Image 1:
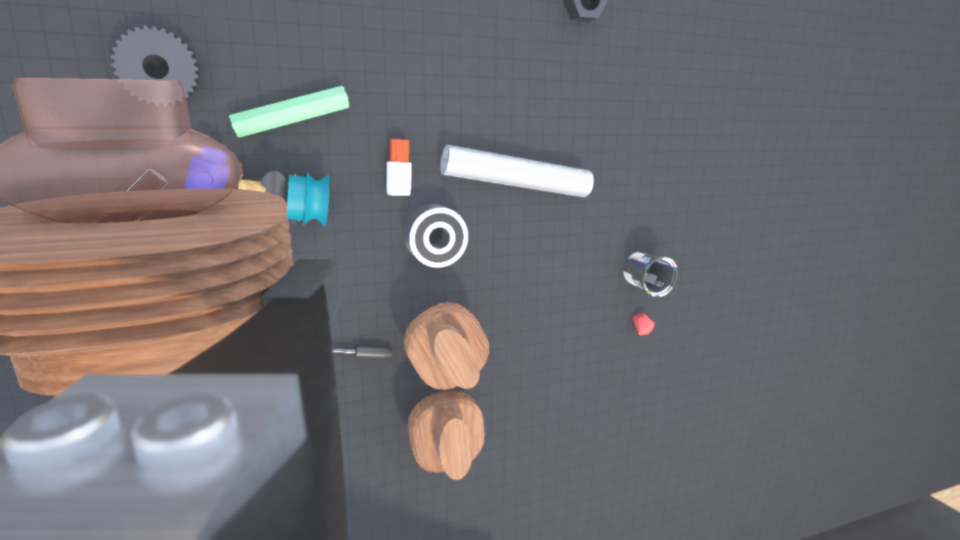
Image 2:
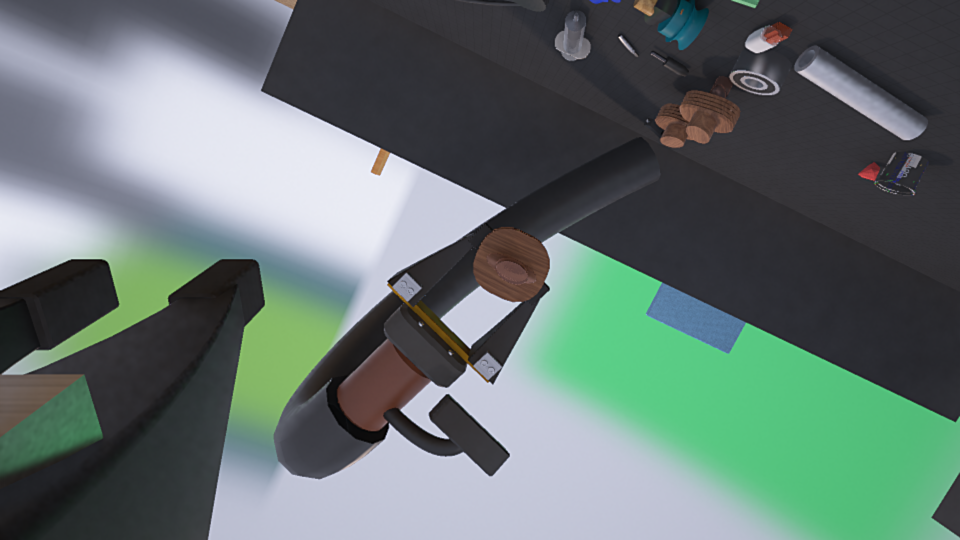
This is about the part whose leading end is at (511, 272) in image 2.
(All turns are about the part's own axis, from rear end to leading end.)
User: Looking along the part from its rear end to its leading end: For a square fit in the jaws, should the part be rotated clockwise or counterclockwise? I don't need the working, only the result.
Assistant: Counterclockwise
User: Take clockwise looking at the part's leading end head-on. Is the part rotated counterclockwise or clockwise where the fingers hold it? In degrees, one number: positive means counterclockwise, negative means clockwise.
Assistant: 19
